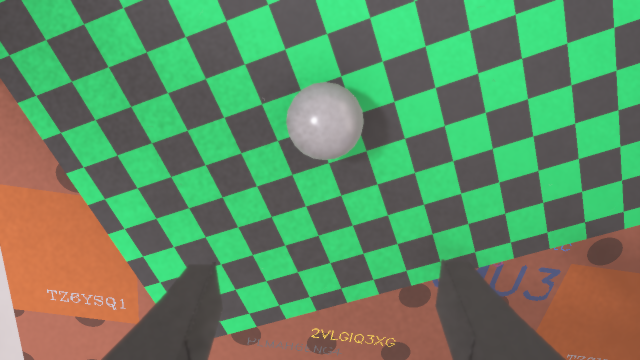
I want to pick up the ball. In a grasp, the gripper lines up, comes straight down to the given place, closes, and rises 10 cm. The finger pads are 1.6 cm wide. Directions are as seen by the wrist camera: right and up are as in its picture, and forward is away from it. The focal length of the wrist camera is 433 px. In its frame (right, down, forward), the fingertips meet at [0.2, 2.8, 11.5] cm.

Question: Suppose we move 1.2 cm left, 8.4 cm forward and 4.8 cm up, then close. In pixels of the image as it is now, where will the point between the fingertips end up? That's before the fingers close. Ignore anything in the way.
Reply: [298, 136]

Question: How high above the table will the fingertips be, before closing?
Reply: 4.1 cm

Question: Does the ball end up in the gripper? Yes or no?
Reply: No
